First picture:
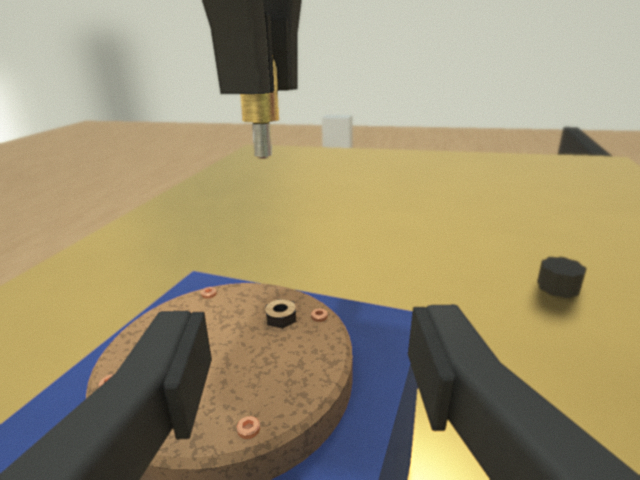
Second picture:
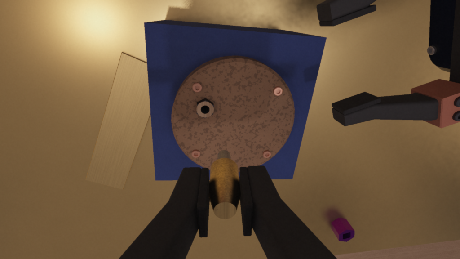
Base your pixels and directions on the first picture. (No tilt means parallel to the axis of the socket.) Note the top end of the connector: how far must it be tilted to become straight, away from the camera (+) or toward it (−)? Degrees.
-4.5°
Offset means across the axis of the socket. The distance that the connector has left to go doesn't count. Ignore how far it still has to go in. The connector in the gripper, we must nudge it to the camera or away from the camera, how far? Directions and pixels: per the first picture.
Away from the camera, 7.2 mm.
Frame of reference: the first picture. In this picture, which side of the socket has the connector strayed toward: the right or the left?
It has strayed toward the left.
